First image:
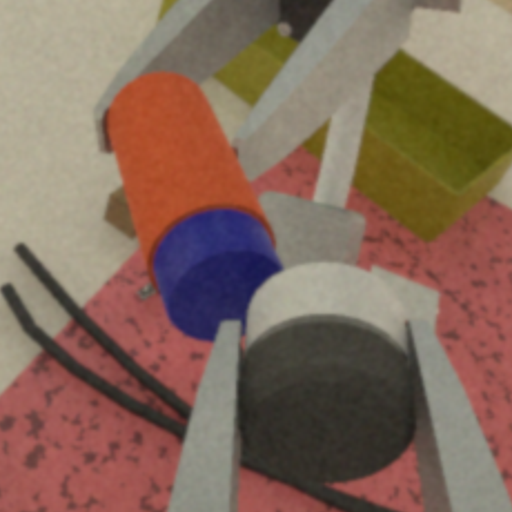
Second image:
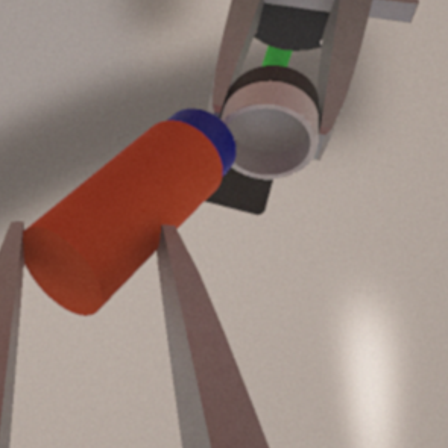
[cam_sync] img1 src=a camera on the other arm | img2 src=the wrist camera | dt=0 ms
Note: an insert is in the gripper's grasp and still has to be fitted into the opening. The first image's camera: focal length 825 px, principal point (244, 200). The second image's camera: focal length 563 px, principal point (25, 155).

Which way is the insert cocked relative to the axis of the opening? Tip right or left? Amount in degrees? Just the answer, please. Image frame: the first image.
Right, 20°
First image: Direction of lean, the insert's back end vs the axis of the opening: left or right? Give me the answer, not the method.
Left
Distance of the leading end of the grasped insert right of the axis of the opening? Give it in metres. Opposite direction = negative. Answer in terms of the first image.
-0.0182
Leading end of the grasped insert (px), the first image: (228, 298)
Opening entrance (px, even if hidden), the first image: (325, 320)
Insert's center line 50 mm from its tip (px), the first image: (173, 157)
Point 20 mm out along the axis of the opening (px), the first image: (325, 251)
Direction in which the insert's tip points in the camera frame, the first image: [0.27, 0.57, -0.78]
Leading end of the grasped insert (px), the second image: (201, 141)
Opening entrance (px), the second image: (265, 143)
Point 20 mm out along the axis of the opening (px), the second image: (259, 183)
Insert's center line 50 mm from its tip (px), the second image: (104, 229)
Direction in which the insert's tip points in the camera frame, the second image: [0.68, -0.48, 0.56]
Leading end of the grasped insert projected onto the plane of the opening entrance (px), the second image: (203, 134)
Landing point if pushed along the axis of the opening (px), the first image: (226, 313)
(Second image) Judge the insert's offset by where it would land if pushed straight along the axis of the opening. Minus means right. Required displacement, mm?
-18.1 mm
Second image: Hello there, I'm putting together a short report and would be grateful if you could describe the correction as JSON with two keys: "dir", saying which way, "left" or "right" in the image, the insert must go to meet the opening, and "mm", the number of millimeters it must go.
{"dir": "right", "mm": 18.1}
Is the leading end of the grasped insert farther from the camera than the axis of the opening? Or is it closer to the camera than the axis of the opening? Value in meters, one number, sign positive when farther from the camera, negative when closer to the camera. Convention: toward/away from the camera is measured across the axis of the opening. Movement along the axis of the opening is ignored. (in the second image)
0.0008
